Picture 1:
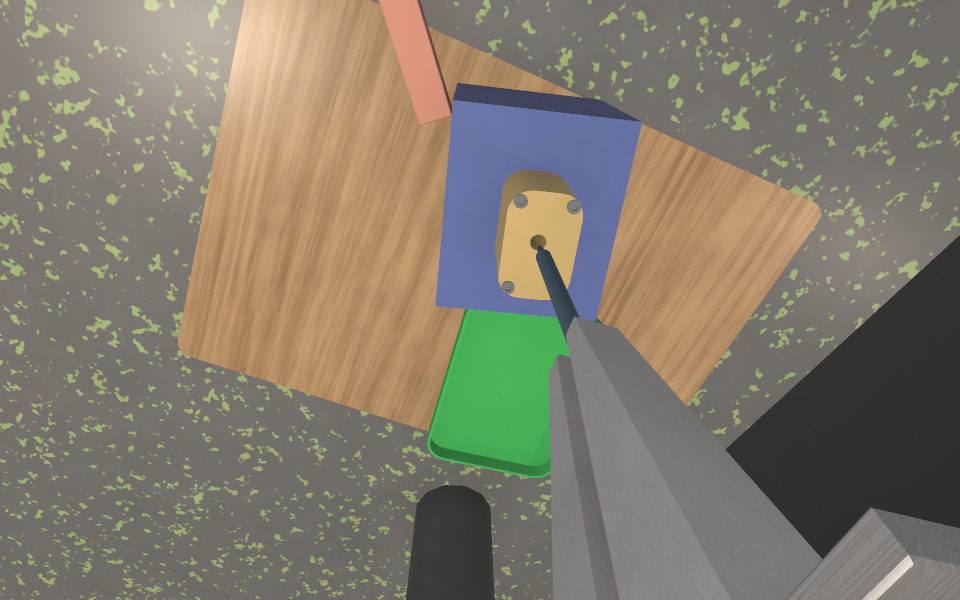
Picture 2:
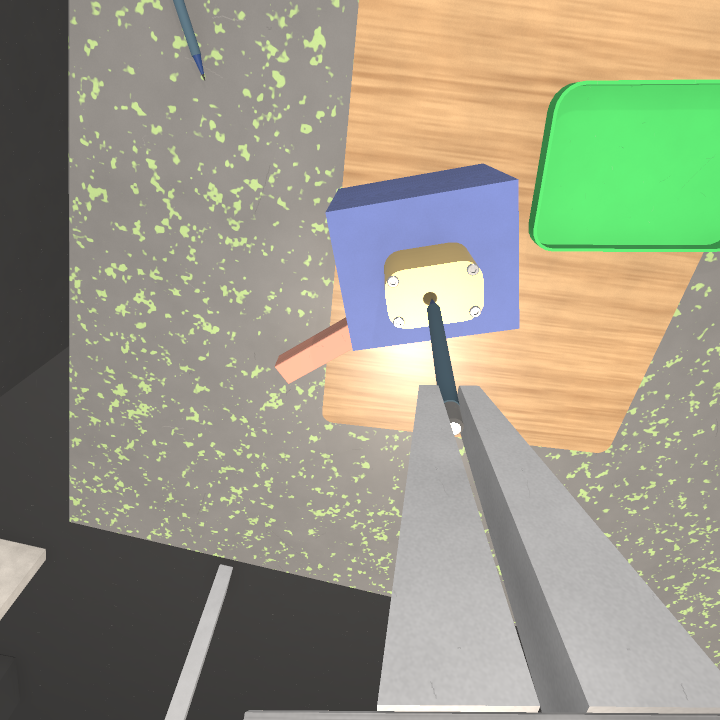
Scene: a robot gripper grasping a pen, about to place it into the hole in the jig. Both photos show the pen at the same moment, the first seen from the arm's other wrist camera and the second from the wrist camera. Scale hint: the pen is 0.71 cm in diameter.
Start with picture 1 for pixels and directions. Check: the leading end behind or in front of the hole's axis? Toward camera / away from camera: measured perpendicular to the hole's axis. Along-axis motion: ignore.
behind

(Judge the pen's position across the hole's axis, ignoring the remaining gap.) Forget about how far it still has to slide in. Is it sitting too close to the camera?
No

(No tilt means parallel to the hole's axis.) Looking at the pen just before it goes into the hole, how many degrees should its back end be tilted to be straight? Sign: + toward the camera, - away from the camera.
-2°

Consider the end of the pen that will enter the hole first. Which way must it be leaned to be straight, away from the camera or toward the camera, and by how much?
Toward the camera, 2°

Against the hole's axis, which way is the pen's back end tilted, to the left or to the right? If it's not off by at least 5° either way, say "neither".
neither

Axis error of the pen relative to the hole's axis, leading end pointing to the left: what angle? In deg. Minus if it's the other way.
1

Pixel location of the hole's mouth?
[538, 242]

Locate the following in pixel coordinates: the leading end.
[539, 245]

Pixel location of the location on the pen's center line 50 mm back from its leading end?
[555, 285]

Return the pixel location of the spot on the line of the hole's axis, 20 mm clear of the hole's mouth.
[543, 258]

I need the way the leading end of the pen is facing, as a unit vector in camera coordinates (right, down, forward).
[-0.02, -0.41, 0.91]

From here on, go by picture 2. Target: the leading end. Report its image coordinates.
[431, 299]

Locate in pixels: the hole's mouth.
[430, 298]

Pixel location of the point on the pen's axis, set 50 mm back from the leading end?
[438, 336]

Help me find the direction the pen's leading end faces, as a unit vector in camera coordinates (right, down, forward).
[0.08, -0.47, 0.88]

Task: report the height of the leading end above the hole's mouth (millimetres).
2 mm

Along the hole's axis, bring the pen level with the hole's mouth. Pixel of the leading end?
[431, 298]

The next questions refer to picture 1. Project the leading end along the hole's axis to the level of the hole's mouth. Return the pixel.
[538, 244]
